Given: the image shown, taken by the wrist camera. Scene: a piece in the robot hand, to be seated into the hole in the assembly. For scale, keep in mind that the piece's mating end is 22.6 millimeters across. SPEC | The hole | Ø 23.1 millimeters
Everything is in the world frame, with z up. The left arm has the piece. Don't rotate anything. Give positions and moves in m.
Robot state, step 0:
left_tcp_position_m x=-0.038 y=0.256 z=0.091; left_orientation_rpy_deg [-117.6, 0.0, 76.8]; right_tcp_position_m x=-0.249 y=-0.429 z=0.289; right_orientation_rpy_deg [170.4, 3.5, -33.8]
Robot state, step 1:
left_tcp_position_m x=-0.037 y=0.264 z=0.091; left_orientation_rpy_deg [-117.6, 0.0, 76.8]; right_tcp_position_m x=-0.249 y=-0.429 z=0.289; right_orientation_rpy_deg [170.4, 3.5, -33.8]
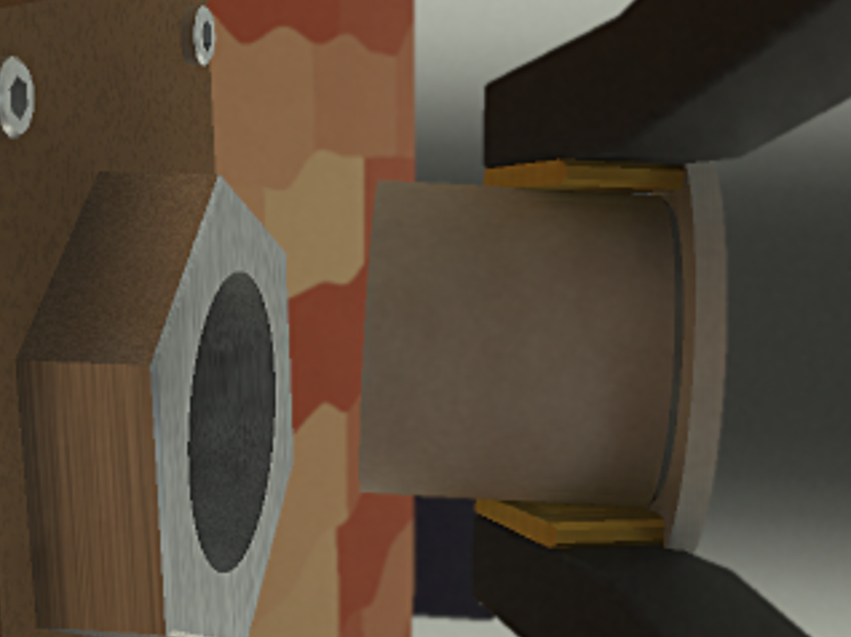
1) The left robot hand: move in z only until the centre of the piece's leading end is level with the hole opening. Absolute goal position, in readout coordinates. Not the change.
x=-0.037 y=0.264 z=0.080
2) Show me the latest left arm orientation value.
[-117.6, 0.0, 76.8]
